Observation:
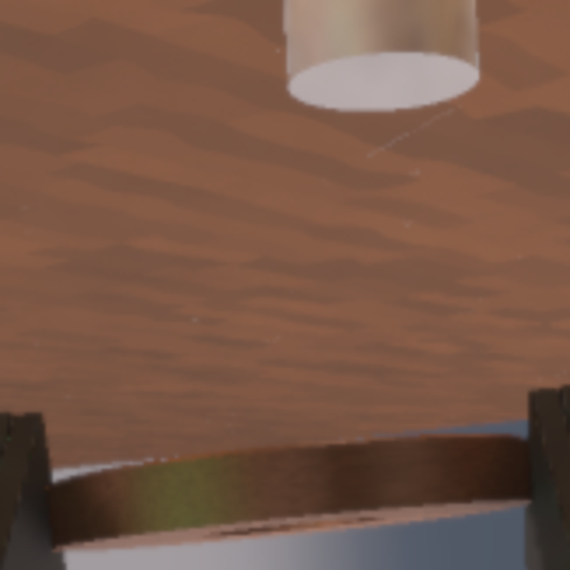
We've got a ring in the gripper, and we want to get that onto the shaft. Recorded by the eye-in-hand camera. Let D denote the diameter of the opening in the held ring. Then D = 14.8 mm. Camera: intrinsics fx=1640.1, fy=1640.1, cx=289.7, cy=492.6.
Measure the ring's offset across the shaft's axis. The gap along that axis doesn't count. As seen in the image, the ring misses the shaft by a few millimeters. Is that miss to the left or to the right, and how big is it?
To the left, 8.7 mm
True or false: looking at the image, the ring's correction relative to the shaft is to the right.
True
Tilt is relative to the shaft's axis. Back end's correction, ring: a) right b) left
b
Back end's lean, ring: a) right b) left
a
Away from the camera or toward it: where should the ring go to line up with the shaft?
Toward it
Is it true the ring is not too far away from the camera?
No
